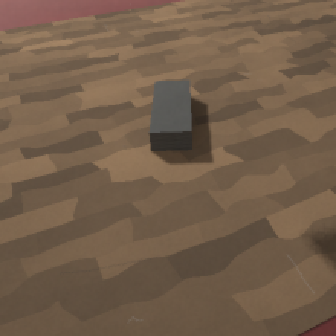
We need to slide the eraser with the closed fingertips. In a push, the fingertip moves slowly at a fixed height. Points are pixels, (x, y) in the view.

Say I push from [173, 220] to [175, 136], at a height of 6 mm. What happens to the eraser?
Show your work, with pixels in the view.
In the view, it goes mostly up.
The center of mass is at [172, 112].
The push's line passes through the center of mass.
Pushing up, through the center of mass, slides it with almost no turn.
Answer: It slides along with almost no turn.
